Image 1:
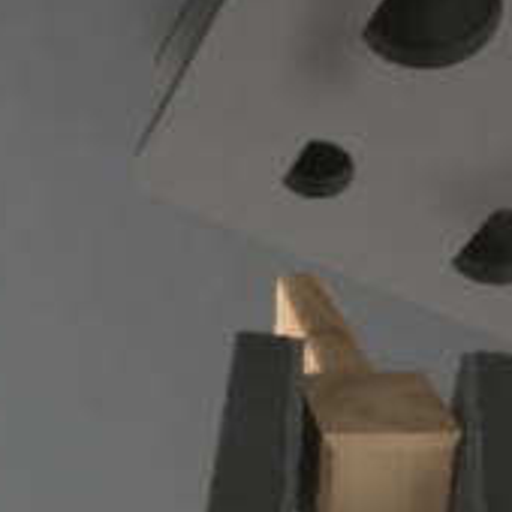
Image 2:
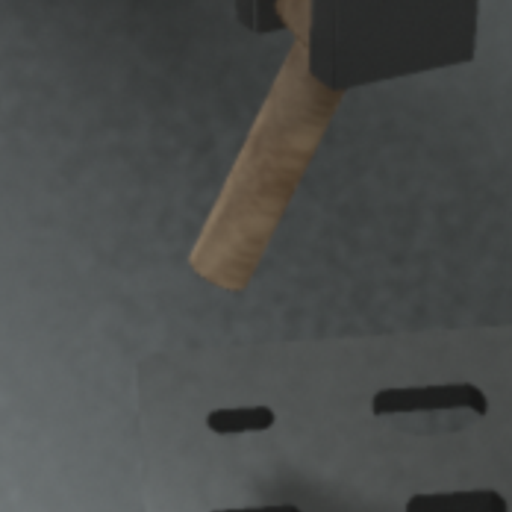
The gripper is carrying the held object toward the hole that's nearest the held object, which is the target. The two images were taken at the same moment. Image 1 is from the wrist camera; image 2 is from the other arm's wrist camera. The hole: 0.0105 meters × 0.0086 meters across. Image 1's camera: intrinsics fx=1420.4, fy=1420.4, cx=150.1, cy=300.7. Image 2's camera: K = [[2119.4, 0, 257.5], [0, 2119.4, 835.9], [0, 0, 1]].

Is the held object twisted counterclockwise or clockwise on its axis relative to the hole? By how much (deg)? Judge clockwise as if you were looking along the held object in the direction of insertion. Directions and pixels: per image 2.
counterclockwise, 23 deg
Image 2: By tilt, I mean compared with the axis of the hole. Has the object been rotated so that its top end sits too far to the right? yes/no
yes
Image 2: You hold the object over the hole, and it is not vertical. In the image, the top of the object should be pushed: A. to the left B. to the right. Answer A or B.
A
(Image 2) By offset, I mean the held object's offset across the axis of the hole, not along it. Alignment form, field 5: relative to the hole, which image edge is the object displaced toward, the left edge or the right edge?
Left edge
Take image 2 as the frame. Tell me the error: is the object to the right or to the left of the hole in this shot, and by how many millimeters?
To the left, 2 millimeters
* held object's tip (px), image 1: (297, 306)
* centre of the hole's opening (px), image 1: (316, 170)
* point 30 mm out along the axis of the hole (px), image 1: (304, 327)
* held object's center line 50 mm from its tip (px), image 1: (383, 488)
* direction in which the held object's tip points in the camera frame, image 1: [-0.06, -0.34, 0.94]
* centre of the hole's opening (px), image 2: (240, 419)
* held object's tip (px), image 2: (217, 272)
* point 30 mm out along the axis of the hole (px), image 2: (230, 238)
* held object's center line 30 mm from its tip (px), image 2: (308, 88)
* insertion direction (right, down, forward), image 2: [0.04, 0.74, 0.67]
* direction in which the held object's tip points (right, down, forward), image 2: [-0.43, 0.69, 0.58]
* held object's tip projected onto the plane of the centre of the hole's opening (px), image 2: (226, 419)
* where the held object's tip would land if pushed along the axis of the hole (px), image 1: (308, 180)
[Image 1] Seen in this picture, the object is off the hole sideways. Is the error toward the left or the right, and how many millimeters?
Toward the left, 1 mm
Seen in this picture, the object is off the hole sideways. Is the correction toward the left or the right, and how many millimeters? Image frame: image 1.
Toward the right, 1 mm
